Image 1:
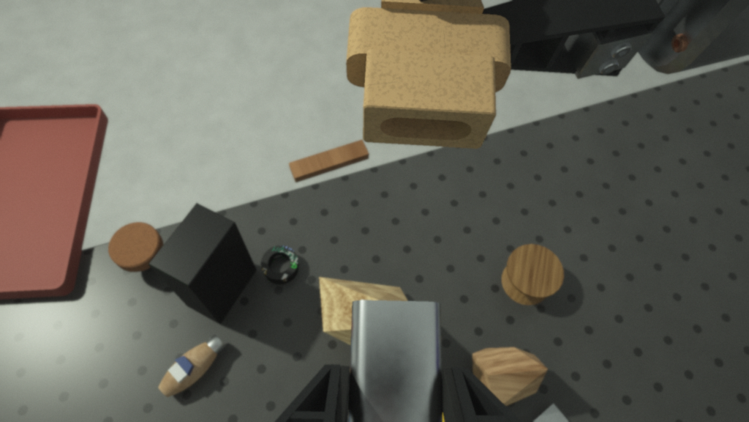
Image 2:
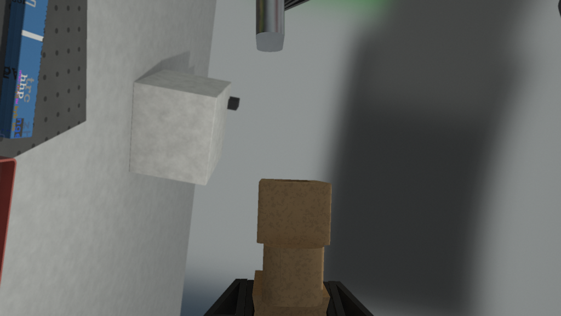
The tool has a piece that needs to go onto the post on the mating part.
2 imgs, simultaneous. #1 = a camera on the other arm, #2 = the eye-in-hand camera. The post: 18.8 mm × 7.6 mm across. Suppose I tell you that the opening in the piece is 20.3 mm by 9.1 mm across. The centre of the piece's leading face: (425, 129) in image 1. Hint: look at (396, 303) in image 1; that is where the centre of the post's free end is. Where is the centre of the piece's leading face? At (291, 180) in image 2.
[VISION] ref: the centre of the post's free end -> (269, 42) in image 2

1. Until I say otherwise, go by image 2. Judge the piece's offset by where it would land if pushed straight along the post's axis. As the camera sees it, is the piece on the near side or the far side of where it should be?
the near side
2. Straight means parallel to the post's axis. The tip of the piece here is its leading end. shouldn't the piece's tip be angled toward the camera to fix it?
yes
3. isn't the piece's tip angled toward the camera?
no
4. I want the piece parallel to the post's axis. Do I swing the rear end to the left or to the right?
Right
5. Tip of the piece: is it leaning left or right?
Right.
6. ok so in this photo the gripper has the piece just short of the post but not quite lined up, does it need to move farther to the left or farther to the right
farther to the left
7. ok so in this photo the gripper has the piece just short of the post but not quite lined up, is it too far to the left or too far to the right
too far to the right
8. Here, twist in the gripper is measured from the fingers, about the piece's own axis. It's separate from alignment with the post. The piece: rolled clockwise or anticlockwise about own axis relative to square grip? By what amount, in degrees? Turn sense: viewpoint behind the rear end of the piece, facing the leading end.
0°
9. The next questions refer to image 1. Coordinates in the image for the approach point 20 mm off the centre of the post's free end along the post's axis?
(397, 213)
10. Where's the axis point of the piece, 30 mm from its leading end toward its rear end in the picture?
(428, 18)
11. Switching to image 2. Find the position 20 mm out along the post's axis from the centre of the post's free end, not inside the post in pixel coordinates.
(269, 114)
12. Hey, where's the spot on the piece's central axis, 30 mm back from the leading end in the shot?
(288, 295)
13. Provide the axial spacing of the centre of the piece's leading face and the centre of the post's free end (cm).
3.8 cm
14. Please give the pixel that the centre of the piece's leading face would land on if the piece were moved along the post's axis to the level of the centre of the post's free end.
(291, 36)
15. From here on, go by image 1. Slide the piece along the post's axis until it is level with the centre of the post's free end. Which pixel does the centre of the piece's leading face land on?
(426, 300)
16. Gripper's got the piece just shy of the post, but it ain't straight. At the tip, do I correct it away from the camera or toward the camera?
Away
